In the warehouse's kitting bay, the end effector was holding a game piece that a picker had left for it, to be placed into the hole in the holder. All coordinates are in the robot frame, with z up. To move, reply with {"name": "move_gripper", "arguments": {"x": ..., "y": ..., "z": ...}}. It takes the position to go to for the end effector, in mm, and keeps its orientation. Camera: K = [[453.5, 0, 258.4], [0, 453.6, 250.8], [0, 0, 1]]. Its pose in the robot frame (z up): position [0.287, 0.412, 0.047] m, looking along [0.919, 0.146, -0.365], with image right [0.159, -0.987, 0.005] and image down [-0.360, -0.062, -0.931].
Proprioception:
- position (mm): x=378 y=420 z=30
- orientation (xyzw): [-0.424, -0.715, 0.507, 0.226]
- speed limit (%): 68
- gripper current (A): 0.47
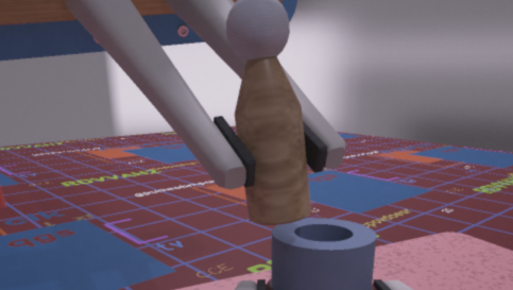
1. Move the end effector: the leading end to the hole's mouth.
{"name": "move_gripper", "arguments": {"x": 389, "y": 410, "z": 23}}
